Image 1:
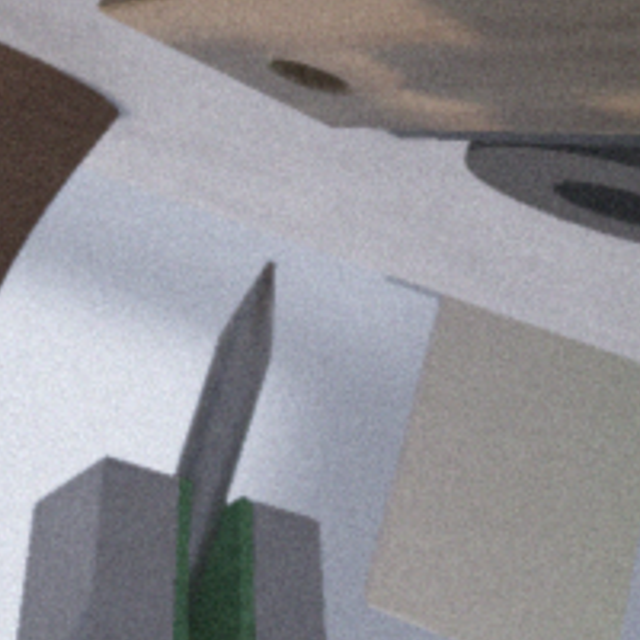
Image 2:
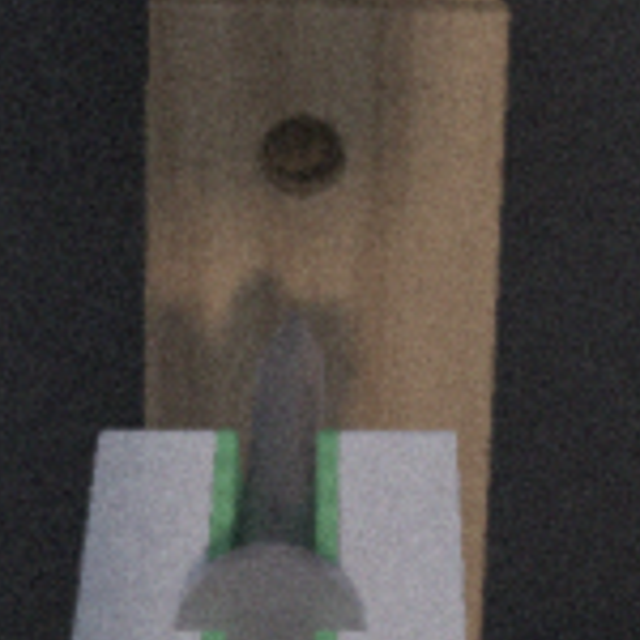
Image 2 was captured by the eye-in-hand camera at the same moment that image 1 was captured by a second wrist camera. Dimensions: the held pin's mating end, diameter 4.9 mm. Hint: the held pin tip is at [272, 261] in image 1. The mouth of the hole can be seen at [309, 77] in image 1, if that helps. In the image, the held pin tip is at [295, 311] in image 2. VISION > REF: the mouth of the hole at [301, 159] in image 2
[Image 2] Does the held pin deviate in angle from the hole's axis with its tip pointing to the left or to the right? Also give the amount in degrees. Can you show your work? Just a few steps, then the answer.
Tip at [295, 311]
30 mm back along its center line: [273, 596]
If it were straight, that would be at [273, 596]
The difference has a component of 0.0 px to the right
At about 17.29 px/mm, that's 0.0 / 17.29 = 0.0 mm
Its back end leans asin(0.0 / 30) = 0° that way
Final answer: 0°
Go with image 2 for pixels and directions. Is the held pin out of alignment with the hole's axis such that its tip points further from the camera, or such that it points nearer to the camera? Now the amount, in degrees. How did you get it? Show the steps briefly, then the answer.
Tip at [295, 311]
30 mm back along its center line: [273, 596]
If it were straight, that would be at [273, 596]
The difference has a component of 0.0 px nearer to the camera
At about 15.66 px/mm, that's 0.0 / 15.66 = 0.0 mm
Its back end leans asin(0.0 / 30) = 0° that way
Final answer: 0°
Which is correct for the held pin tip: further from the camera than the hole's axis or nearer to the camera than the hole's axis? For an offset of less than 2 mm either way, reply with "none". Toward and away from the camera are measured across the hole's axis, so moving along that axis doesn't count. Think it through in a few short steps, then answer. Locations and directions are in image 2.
Image 2: tip at [295, 311], hole at [301, 159]
Image 1: tip at [272, 261], hole at [309, 77]
Let g be the gap along the axis, d the offset away from image 2's camera, and s the offset to the right in image 2
s ≈ 0.5 mm
In image 2 it looks 11.3 mm out along the axis: 0.43 g + 0.9 d = 11.3
In image 1 it looks 16.5 mm out along the axis: 0.97 g - 0.2 d - 0.14 s = 16.5
Solving: g = 17.9 mm, d = 4.0 mm
Final answer: Further
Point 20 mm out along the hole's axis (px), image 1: [244, 279]
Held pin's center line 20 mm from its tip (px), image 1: [196, 497]
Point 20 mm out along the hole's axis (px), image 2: [291, 276]
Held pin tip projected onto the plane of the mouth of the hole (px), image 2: [304, 201]
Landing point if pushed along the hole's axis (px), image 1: [331, 75]
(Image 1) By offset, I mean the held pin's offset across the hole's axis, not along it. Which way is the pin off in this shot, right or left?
It's off to the right.
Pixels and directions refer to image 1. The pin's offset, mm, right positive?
1.9 mm
